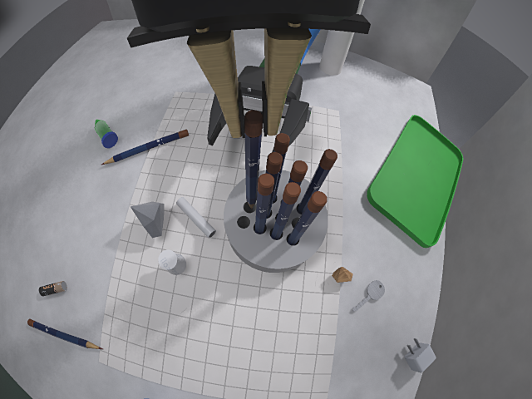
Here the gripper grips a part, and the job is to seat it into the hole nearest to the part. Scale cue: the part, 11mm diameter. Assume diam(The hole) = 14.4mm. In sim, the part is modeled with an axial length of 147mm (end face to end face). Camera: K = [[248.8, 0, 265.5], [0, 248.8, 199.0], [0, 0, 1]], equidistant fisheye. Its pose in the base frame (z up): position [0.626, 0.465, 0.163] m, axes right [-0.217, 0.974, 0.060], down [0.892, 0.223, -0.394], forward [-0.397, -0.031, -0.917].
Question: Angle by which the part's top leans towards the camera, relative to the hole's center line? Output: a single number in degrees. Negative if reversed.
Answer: 0
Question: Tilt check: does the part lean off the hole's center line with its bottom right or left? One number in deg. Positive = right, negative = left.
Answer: 0
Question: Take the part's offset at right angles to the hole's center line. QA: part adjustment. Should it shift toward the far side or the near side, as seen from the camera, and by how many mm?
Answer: Far side, 2.9 mm
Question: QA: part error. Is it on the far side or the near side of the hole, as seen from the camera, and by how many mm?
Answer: Near side, 2.9 mm
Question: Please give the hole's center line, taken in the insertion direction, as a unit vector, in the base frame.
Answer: [0.00, 0.00, -1.00]
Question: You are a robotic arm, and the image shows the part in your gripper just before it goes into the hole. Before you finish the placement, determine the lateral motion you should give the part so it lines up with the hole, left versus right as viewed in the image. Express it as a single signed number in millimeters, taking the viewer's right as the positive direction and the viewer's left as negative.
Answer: -2.1 mm
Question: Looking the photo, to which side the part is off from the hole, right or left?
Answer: Right
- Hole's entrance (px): (249, 207)
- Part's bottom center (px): (251, 208)
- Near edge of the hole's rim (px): (249, 213)
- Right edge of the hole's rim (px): (256, 207)
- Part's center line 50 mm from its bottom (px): (251, 188)
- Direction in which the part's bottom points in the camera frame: [-0.06, 0.39, 0.92]
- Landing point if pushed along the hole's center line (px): (251, 209)
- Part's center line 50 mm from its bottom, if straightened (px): (251, 188)
